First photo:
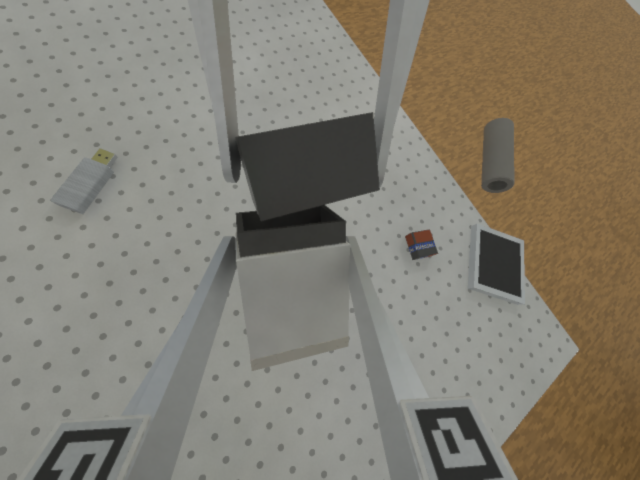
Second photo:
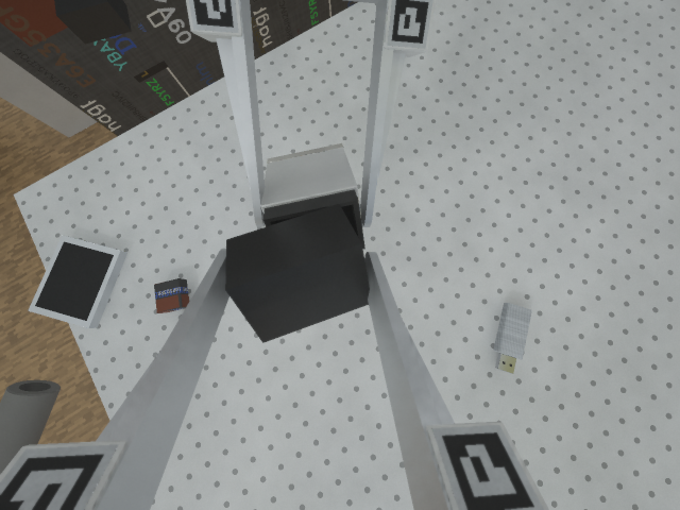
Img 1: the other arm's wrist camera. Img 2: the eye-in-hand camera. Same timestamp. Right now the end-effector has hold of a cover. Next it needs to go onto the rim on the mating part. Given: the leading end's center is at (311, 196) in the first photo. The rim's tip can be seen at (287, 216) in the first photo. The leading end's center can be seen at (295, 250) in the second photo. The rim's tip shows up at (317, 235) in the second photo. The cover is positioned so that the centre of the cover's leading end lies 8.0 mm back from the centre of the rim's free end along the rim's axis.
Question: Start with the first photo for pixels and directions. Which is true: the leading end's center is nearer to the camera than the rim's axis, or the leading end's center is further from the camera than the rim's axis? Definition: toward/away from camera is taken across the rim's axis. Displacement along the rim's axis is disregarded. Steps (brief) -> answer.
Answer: The first photo: leading end at (311, 196), rim at (287, 216)
The second photo: leading end at (295, 250), rim at (317, 235)
Let g be the gap along the axis, d the offset away from the first photo's camera, and s the offset to the right in the first photo
s ≈ 10.7 mm
In the first photo it looks 8.1 mm out along the axis: 0.96 g + 0.29 d - 0.01 s = 8.1
In the second photo it looks 5.9 mm out along the axis: 0.6 g + 0.79 d - 0.07 s = 5.9
Solving: g = 7.8 mm, d = 2.5 mm
Final answer: Further

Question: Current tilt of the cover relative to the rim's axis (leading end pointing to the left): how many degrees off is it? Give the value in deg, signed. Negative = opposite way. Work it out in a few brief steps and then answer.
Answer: Leading end at (311, 196)
20 mm back along its center line: (302, 149)
If it were straight, that would be at (309, 148)
The difference has a component of 7.5 px to the left
At about 2.43 px/mm, that's 7.5 / 2.43 = 3.1 mm
Its back end leans asin(3.1 / 20) = 9° that way, so its leading end points to the right
Final answer: -9

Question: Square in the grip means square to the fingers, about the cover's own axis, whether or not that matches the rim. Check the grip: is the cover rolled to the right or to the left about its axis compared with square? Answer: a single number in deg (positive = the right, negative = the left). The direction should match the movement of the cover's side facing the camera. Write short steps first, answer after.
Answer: Across its leading end, its midline runs from (256, 210) to (360, 184)
Square in the fingers, that would run from (256, 206) to (365, 186)
So it's rolled about 16° to the right
Final answer: 16

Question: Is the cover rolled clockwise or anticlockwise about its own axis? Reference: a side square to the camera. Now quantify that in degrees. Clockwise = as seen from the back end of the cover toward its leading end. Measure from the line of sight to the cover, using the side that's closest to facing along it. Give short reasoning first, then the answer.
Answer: Across its leading end, its midline runs from (256, 210) to (360, 184)
Square to the camera, that would run from (256, 206) to (365, 186)
So it's rolled about 14° anticlockwise
Final answer: Anticlockwise, 14°

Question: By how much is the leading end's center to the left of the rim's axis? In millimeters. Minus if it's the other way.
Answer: -10.7

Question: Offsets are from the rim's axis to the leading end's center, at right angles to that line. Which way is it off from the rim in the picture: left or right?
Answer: Right

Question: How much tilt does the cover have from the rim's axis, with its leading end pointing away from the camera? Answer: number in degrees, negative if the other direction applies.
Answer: 1
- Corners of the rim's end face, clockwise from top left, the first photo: (235, 212), (324, 204), (346, 220), (236, 233)
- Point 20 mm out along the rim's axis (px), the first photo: (284, 169)
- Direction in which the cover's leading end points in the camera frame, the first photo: [0.16, 0.91, 0.39]
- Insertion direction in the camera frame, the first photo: [0.01, 0.93, 0.36]
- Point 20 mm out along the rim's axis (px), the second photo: (321, 263)
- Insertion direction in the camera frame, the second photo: [-0.14, -0.64, 0.75]
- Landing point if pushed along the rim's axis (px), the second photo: (295, 240)
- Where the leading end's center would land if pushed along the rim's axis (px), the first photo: (311, 214)

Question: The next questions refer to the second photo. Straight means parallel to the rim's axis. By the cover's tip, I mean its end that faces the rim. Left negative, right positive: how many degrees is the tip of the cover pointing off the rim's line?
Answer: -9°

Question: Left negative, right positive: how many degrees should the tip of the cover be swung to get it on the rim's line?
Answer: 9°

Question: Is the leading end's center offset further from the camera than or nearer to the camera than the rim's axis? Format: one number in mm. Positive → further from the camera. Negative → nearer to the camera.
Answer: 2.1

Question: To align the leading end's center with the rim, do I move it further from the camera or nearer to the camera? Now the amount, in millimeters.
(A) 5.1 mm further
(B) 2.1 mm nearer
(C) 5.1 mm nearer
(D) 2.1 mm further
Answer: B
